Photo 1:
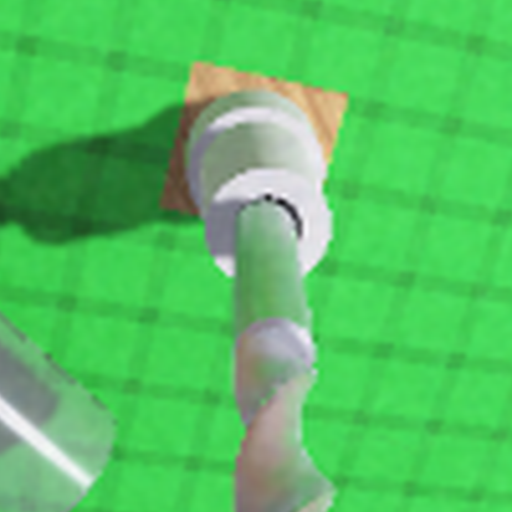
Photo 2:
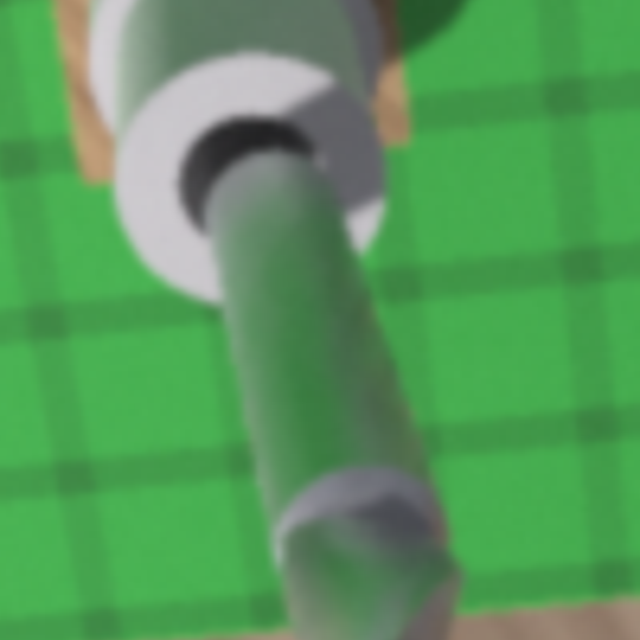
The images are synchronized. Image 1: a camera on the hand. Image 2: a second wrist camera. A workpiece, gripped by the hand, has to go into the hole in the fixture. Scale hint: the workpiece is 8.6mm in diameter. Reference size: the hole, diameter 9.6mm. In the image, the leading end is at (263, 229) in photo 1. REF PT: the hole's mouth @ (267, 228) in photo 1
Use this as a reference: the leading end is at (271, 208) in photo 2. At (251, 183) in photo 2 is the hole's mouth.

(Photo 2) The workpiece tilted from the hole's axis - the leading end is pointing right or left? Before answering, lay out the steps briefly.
Leading end at (271, 208)
30 mm back along its center line: (335, 444)
If it were straight, that would be at (304, 435)
The difference has a component of 30.2 px right
At about 19.19 px/mm, that's 30.2 / 19.19 = 1.6 mm
Its rear end leans asin(1.6 / 30) = 3° that way, so its leading end points left
So: Left

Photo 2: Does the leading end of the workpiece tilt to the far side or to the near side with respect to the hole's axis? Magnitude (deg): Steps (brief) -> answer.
If it were straight, the workpiece would be seen about 23° from end-on
It's seen about 25° from end-on
Its rear end leans 25 - 23 = 2° to the far side, so its leading end points to the near side
So: Near side, 2°

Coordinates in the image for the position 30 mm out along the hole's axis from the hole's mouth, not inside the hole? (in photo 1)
(287, 324)

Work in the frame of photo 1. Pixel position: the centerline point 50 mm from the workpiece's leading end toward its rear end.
(277, 401)

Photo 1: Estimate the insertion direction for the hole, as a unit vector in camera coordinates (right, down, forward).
[0.01, -0.32, 0.95]

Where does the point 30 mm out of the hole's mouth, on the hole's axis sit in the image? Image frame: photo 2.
(280, 400)

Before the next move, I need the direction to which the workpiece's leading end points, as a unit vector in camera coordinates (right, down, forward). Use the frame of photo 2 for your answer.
[-0.09, -0.36, 0.93]

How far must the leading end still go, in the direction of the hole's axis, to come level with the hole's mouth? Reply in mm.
2.7 mm

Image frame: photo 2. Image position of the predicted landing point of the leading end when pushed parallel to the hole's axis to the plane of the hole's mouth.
(269, 192)

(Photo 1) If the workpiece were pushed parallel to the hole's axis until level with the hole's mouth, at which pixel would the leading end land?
(262, 221)

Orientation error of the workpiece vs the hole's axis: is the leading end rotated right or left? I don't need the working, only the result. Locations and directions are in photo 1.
Right

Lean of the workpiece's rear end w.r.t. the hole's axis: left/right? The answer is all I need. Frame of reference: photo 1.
Left
